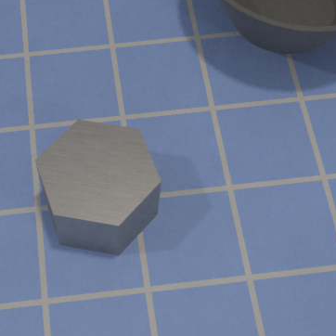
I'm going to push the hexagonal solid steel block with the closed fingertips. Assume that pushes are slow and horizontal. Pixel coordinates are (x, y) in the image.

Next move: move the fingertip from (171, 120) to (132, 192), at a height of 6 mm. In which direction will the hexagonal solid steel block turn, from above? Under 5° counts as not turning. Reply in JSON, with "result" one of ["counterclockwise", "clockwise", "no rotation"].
{"result": "clockwise"}
